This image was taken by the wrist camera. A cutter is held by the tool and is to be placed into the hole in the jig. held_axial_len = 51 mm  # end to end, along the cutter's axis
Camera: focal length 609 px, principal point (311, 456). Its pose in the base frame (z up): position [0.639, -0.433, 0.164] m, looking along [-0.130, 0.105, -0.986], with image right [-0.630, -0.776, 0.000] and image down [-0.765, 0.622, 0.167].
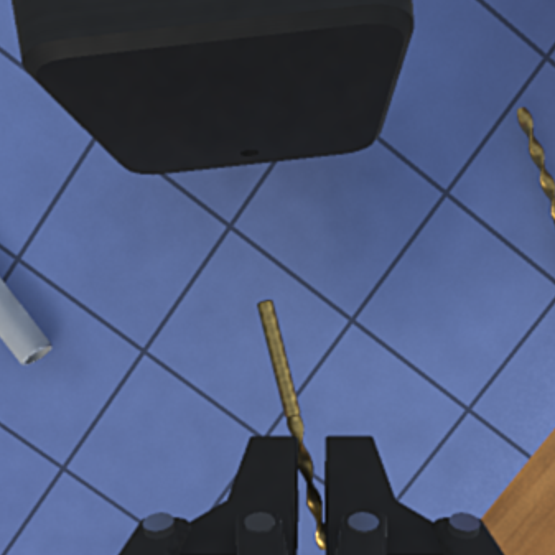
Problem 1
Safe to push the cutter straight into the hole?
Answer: No. Tilt the cutter's back end 8° left, pivoting on its leading end. Shift the cutter 1.4 mm to the far side. Then slide it straight in.
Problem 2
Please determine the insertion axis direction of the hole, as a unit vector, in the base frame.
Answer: [0.84, -0.55, 0.00]
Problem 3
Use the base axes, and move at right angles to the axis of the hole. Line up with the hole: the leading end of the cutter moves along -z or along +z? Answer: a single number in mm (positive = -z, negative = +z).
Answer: 1.4
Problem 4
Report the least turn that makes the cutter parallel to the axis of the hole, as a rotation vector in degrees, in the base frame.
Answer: [-1, -1, -8]
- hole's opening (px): (249, 153)
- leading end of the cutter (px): (264, 301)
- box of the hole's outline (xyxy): [240, 149, 259, 156]
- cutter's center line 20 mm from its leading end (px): (289, 402)
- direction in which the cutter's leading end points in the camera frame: [-0.24, -0.96, -0.14]
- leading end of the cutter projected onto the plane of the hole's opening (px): (247, 150)
